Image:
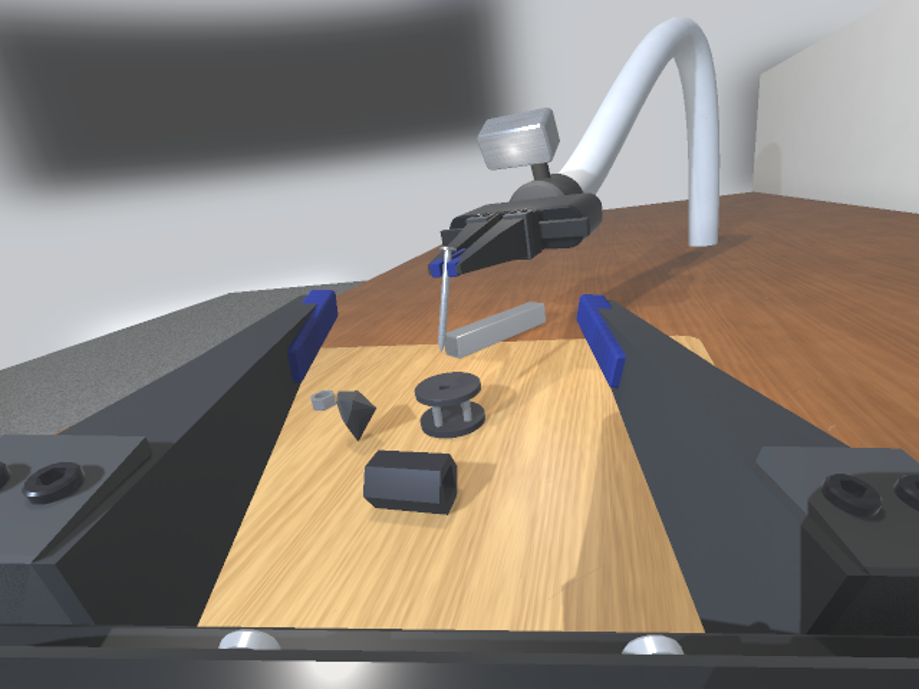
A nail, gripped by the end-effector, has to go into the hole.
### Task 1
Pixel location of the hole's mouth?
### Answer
(444,386)
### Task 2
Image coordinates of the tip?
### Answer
(440,352)
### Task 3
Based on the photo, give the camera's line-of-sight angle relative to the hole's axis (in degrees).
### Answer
66°
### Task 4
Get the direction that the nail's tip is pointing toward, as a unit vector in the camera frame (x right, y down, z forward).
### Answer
[-0.07, 1.00, 0.04]
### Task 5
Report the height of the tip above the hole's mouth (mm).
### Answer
23 mm
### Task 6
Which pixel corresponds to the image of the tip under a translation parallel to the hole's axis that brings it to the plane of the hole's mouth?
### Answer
(446,387)
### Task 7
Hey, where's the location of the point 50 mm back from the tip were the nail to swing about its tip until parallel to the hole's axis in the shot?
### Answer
(427,268)
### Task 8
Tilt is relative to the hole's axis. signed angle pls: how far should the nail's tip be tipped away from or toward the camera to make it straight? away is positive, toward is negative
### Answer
+15°
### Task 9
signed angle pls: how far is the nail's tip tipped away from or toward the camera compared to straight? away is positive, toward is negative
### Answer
-15°
